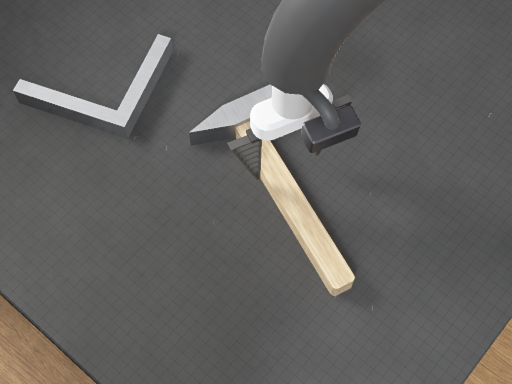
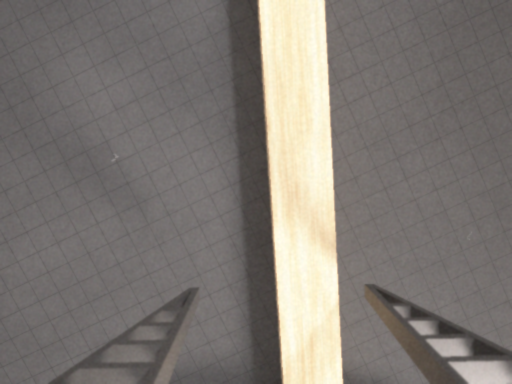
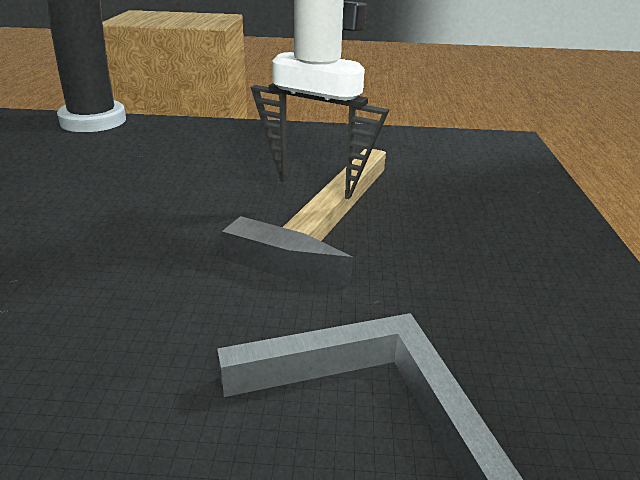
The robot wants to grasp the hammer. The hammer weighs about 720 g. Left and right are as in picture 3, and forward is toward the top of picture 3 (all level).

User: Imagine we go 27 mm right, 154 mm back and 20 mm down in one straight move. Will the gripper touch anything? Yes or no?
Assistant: Yes
